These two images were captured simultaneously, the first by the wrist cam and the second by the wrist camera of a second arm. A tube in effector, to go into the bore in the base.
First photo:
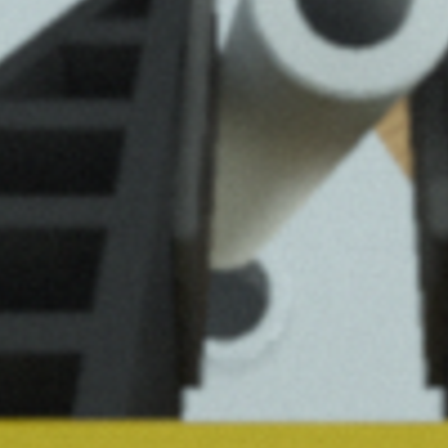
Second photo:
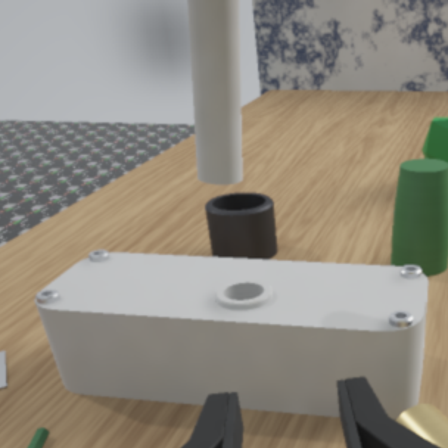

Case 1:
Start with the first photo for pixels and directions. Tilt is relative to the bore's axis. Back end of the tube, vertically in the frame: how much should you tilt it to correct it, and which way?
4°, up
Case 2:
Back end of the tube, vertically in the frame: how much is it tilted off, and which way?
4°, down
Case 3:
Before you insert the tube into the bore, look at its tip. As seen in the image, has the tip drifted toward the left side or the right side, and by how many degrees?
The left side, 4 degrees
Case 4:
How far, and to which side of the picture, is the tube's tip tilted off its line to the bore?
4° to the left
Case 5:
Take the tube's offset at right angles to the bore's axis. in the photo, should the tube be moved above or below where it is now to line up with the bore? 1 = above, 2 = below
2
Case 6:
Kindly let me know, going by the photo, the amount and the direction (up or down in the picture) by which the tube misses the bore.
Up, 4.0 mm
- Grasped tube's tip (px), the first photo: (222, 214)
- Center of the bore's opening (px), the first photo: (223, 293)
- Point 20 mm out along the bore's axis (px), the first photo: (223, 267)
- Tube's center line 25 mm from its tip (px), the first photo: (240, 183)
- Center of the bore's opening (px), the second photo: (243, 291)
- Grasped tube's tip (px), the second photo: (220, 178)
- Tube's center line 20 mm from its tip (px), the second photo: (216, 90)
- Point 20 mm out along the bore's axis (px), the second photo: (234, 220)
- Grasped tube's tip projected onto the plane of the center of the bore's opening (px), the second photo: (234, 287)
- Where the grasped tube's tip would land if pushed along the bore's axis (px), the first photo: (224, 258)
